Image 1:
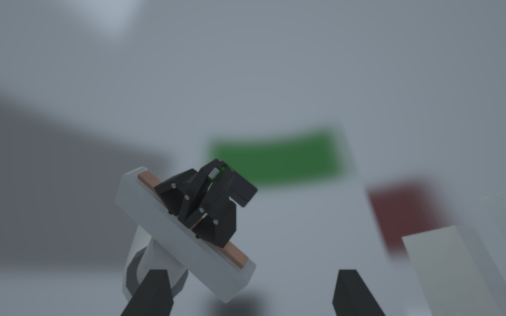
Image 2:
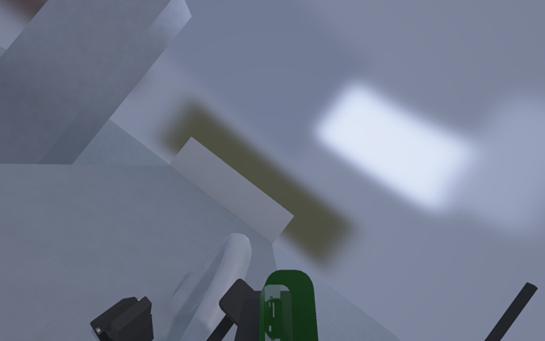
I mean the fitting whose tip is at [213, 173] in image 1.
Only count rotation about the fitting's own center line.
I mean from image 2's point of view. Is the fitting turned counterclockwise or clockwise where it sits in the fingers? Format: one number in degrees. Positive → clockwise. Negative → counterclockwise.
0
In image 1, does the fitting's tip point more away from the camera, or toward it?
Toward
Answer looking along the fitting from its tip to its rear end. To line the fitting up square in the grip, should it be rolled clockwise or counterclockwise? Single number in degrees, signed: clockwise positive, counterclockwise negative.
0
